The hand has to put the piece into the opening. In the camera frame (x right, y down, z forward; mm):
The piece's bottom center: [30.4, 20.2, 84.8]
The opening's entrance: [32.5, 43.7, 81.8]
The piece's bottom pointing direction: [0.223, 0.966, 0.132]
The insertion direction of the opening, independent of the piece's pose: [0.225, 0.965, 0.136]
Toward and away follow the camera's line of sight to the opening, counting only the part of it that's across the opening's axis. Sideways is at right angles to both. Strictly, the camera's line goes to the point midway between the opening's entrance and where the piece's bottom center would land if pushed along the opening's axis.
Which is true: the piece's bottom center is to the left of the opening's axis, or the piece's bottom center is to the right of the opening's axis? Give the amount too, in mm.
Right, 1 mm
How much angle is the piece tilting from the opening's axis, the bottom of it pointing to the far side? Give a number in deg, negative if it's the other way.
-0.2
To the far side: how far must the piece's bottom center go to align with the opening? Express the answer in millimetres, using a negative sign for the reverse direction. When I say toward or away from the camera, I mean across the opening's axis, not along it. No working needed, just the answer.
-7
